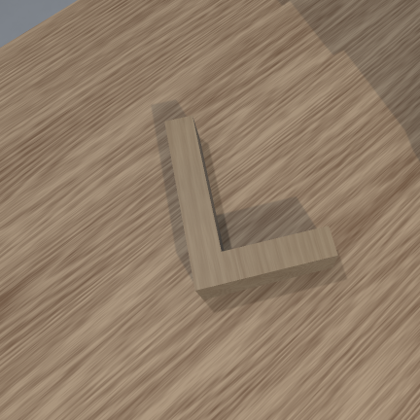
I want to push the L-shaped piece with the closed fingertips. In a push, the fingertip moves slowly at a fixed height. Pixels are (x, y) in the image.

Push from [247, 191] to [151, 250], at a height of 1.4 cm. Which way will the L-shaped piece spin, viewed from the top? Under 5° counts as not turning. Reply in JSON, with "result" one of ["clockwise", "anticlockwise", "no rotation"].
{"result": "anticlockwise"}

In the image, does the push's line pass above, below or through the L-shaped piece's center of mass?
Above it

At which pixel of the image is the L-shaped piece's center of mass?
[225, 223]

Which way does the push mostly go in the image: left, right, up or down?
left
